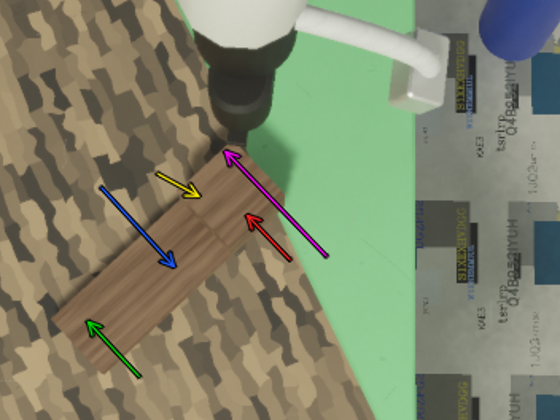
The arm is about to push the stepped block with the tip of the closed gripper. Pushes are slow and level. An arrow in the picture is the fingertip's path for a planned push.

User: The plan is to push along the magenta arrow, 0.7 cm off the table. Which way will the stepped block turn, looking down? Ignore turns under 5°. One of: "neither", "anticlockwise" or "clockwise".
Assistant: anticlockwise
